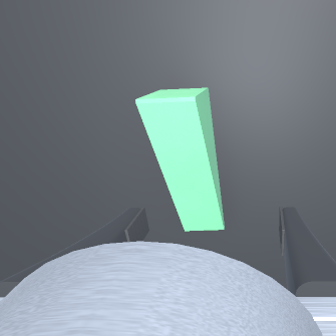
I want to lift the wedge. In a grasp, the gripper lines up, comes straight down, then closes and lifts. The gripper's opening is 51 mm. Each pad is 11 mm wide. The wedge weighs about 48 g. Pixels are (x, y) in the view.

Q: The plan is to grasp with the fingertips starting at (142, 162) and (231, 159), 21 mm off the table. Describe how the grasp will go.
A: It's held firmly, and lifts cleanly.
